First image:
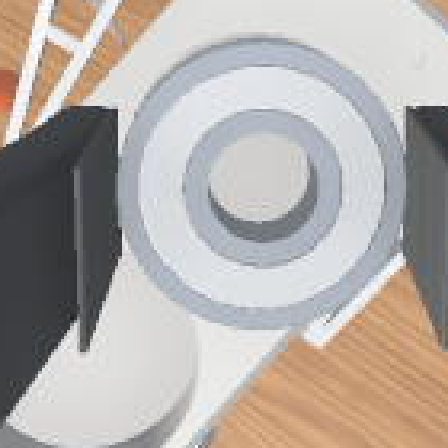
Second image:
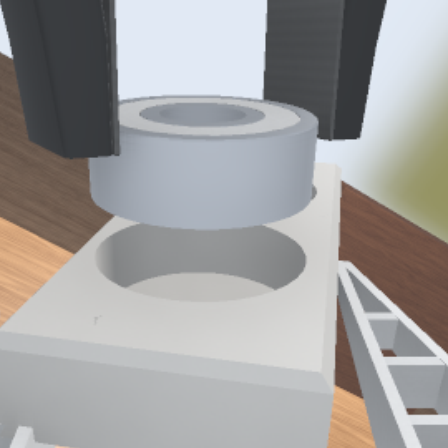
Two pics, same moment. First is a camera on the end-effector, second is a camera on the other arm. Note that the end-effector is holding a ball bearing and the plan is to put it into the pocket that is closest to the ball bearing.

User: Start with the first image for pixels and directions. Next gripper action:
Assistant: It's lined up and straight, so slide it straight in.
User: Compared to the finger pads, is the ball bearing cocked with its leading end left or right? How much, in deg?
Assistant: Left, 2°
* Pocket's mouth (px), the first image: [254, 158]
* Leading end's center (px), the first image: [258, 171]
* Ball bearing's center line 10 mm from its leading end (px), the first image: [262, 183]
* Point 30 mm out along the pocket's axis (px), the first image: [264, 191]
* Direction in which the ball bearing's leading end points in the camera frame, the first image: [-0.07, -0.10, 0.99]
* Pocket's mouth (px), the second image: [201, 252]
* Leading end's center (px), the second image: [201, 189]
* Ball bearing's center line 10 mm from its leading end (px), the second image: [202, 137]
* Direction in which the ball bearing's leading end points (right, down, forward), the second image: [-0.02, 0.91, 0.42]
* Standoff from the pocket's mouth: 13 mm
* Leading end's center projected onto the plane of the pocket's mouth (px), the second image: [200, 252]
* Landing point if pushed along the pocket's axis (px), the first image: [254, 158]
